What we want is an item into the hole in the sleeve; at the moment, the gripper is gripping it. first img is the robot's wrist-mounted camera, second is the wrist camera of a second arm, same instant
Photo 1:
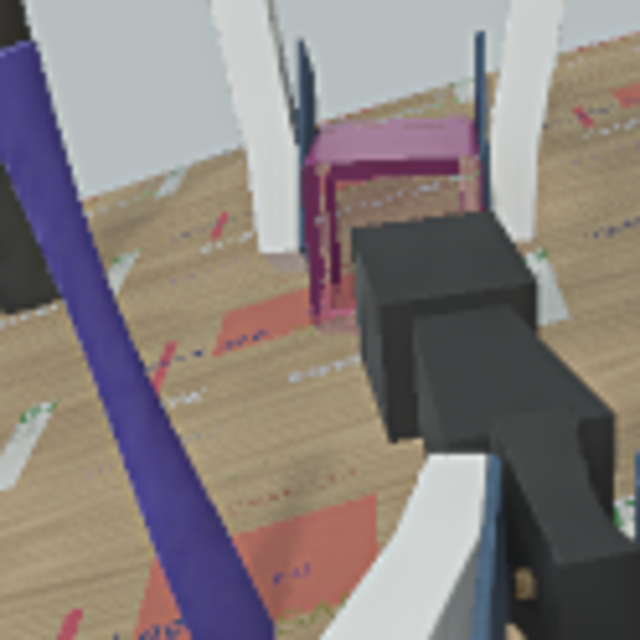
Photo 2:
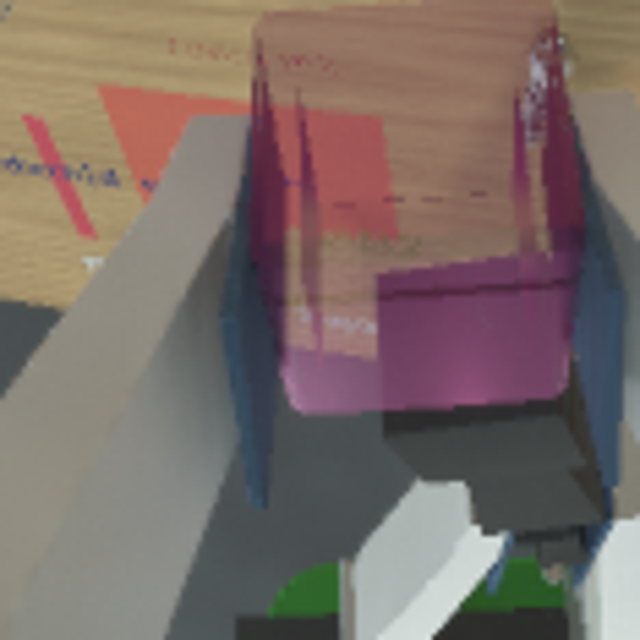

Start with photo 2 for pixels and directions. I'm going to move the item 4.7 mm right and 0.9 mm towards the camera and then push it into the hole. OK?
Not yet. That move goes the wrong way. Tilt the item's back end 11 deg left and 9 deg towards the camera, pivoting on its tip. Shift the item 4.7 mm left and 0.9 mm towards the camera. Then guide it straight in.
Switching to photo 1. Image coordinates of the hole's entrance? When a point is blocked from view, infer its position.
(395, 246)
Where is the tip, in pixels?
(423, 280)
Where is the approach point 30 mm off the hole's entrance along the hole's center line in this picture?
(391, 308)
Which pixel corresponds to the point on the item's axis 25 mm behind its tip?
(459, 358)
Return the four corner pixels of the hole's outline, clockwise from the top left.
(324, 185), (460, 178), (464, 306), (333, 313)
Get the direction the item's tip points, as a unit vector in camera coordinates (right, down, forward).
[-0.33, -0.52, 0.79]
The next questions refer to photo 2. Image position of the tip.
(463, 342)
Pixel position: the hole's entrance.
(421, 286)
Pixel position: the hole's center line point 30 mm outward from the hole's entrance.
(428, 396)
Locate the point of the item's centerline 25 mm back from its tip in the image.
(497, 396)
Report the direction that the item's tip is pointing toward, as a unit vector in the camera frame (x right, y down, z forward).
[-0.19, -0.50, -0.84]
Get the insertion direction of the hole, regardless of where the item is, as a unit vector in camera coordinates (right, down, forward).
[0.00, -0.64, -0.77]
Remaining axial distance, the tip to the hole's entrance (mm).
16.2 mm
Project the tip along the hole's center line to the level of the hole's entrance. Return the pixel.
(462, 278)
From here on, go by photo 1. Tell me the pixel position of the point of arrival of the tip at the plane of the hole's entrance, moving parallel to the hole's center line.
(423, 249)
